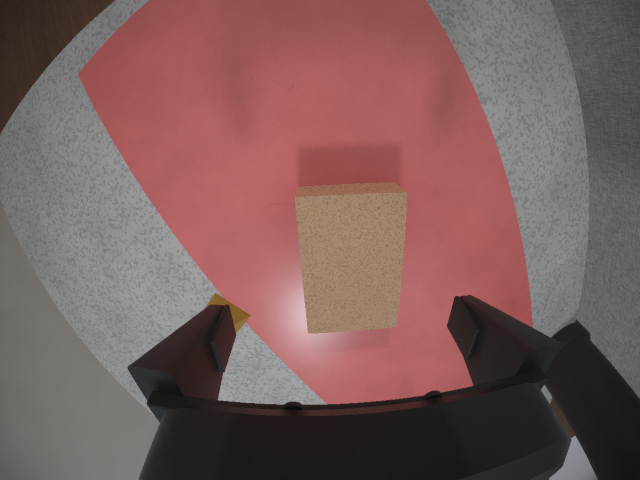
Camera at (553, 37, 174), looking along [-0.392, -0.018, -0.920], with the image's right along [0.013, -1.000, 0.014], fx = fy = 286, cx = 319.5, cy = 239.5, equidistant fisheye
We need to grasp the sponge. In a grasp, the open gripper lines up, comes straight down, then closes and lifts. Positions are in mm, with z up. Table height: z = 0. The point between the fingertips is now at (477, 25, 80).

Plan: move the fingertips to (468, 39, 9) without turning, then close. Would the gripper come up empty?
Yes.

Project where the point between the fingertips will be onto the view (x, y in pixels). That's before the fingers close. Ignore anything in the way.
(311, 261)

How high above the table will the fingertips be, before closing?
9 mm
